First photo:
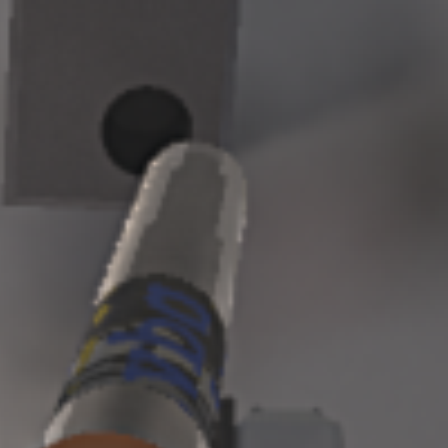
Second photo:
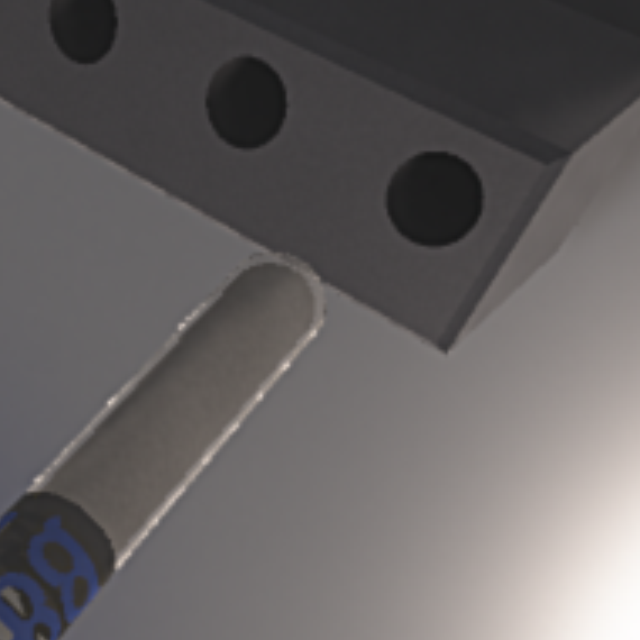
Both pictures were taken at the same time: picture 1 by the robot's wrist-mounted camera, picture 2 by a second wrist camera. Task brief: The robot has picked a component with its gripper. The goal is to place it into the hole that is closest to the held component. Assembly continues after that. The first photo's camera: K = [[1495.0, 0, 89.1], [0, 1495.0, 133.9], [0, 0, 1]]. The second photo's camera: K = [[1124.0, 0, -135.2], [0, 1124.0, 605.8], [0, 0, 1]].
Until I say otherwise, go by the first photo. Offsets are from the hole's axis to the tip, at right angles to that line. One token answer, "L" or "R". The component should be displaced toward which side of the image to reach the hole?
L
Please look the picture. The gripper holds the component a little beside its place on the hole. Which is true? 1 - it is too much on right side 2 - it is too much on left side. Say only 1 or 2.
1
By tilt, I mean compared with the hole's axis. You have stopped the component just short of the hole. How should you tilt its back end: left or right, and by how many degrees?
Right, 7°
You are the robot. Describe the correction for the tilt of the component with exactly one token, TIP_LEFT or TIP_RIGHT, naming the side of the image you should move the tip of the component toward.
TIP_LEFT
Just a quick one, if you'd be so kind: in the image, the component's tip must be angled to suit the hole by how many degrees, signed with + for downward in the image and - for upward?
+6°
